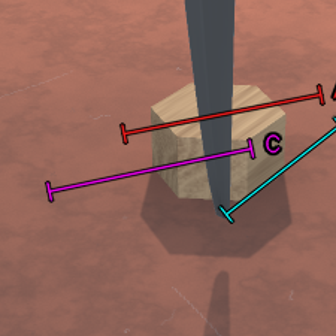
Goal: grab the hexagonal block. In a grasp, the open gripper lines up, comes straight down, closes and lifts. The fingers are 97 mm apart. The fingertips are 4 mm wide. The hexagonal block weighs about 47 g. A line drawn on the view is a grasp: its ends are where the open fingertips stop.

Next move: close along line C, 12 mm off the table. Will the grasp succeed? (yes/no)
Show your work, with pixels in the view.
Open fingertips: (49, 191) and (251, 148)
Way in: a finger hits the hexagonal block at (254, 113).
Answer: no
